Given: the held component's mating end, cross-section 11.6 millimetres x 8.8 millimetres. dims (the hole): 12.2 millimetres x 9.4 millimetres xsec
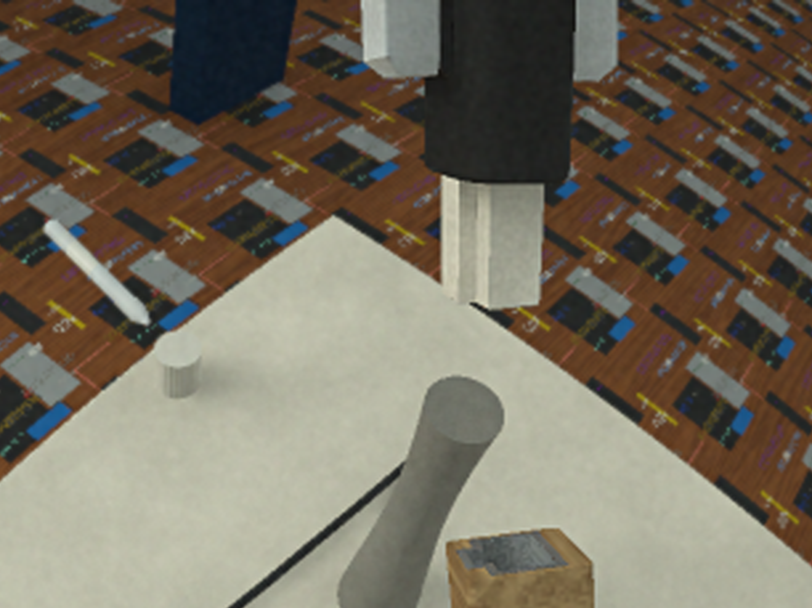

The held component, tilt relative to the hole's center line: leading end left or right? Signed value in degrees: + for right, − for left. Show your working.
Leading end at (491, 295)
30 mm back along its center line: (496, 48)
If it were straight, that would be at (468, 56)
The difference has a component of 27.8 px right
At about 8.78 px/mm, that's 27.8 / 8.78 = 3.2 mm
Its tail end leans asin(3.2 / 30) = 6° that way, so its leading end points left
So: -6
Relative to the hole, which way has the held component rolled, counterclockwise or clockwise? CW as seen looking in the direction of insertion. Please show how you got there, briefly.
Across its leading end, its midline runs from (458, 298) to (524, 293)
Matched to the hole, that would run from (455, 296) to (527, 295)
So it's rolled about 13° counterclockwise
So: Counterclockwise
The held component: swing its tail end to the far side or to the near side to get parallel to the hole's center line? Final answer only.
Far side
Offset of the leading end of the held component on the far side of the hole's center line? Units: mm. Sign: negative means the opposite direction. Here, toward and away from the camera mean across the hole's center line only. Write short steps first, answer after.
Leading end at (491, 295), hole at (515, 552)
Gap along the axis ≈ 31.4 mm
Pushed straight in, it lands at (510, 541)
Its miss has a component of 11.1 px to the far side
Scale that way ≈ 2.49 px/mm
Offset = 11.1 / 2.49 = 4.5 mm
So: 4.5
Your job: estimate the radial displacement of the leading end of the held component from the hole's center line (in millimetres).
4.5
